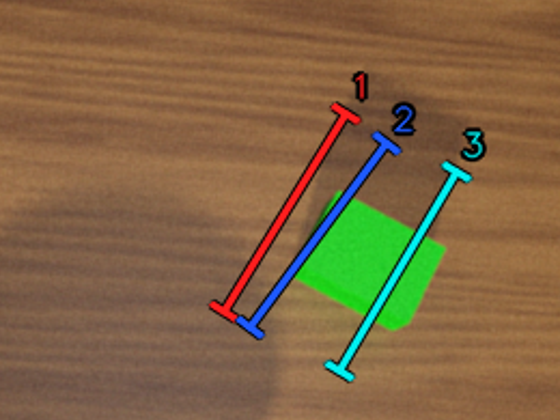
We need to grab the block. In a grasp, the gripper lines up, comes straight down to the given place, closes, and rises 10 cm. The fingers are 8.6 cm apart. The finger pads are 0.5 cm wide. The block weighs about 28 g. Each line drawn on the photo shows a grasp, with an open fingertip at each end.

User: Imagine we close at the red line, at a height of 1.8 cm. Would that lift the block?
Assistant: No
